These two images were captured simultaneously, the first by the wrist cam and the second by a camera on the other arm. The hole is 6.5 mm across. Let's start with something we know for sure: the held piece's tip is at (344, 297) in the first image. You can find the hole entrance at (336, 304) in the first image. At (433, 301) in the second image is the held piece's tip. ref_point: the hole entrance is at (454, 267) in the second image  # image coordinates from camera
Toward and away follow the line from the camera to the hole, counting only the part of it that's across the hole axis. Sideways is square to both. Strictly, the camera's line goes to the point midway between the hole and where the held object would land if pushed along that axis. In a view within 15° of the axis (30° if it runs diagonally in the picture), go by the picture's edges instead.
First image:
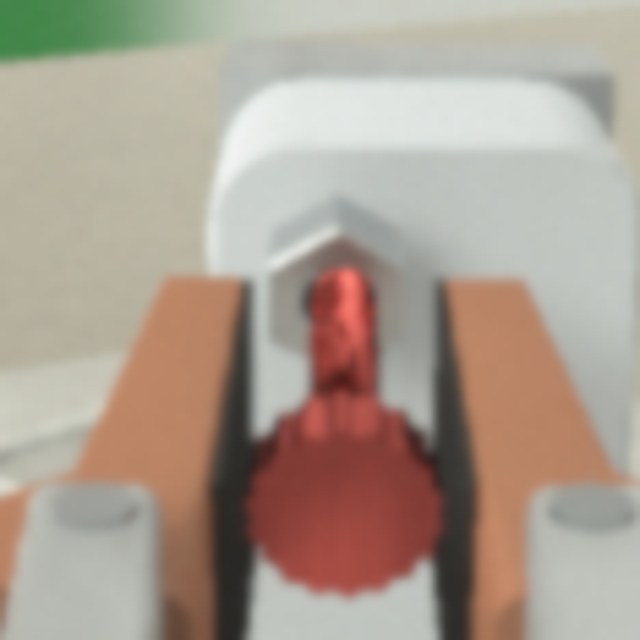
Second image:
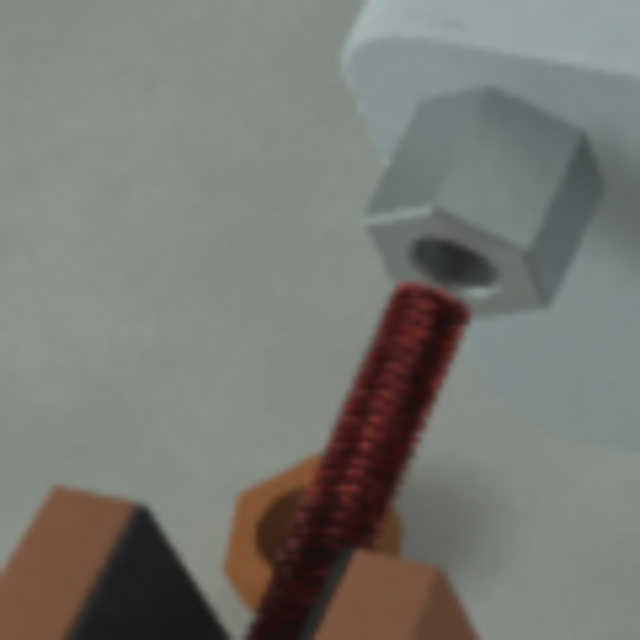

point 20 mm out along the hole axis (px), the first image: (334, 388)
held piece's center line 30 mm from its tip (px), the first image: (344, 471)
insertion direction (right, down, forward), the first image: [0.00, -0.27, 0.96]
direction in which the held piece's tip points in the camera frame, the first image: [0.00, -0.36, 0.93]
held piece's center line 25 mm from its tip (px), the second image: (294, 630)
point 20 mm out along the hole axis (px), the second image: (339, 507)
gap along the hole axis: 4.3 mm
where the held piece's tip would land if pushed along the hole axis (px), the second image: (456, 252)
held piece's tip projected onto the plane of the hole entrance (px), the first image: (344, 281)
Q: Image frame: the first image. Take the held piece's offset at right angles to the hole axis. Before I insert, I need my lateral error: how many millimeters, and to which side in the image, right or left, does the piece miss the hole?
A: 0.7 mm, right
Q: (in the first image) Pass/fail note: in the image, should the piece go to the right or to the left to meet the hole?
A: To the left
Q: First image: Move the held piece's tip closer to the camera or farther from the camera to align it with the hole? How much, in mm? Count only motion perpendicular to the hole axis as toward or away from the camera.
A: farther, 2.3 mm
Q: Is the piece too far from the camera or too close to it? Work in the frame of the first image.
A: Too close to the camera, by 2.3 mm.
